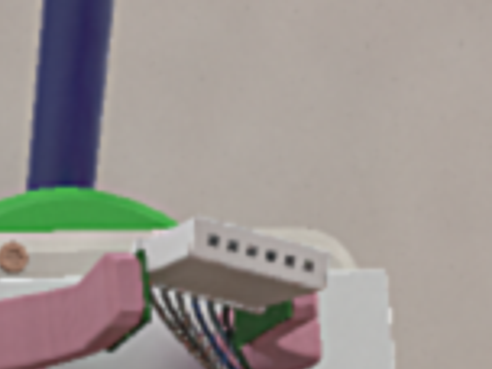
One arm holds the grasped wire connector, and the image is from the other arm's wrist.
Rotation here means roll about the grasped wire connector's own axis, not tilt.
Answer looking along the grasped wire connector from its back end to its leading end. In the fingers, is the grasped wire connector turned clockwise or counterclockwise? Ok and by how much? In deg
Counterclockwise, 15 degrees
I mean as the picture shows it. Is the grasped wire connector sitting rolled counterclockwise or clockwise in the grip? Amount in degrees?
Clockwise, 15 degrees
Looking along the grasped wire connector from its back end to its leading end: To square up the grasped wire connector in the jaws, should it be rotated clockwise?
Yes
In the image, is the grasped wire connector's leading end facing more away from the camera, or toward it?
Toward
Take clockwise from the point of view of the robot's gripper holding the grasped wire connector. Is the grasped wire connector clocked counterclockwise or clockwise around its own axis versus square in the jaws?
Counterclockwise
